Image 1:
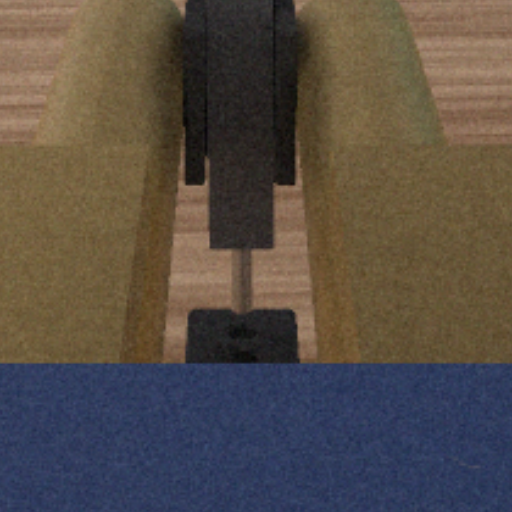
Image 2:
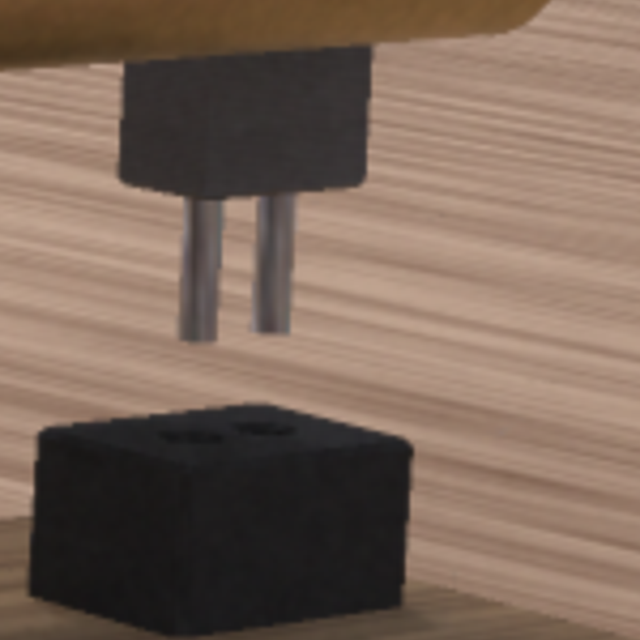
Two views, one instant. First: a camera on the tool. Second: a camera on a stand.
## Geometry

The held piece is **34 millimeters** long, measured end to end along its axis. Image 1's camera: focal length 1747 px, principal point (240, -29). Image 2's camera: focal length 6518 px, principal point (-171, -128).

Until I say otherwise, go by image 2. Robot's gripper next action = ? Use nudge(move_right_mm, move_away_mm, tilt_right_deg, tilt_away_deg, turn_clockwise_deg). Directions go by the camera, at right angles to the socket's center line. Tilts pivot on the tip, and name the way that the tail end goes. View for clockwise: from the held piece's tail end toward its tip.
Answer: nudge(0.0, 0.0, 1, 0, 0)
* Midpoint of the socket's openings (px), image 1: (242, 343)
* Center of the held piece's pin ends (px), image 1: (242, 297)
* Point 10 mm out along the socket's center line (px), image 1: (242, 248)
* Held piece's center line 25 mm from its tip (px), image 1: (239, 53)
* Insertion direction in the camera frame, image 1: [0.00, 0.97, 0.26]
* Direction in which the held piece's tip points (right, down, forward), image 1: [0.01, 0.97, 0.26]
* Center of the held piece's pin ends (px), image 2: (233, 335)
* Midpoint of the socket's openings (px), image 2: (226, 432)
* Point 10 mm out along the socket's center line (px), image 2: (239, 232)
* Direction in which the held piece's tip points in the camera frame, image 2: [-0.05, 0.99, 0.10]
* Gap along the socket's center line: 4.9 mm
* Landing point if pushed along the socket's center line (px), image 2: (227, 432)
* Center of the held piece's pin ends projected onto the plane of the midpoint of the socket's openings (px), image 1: (242, 343)
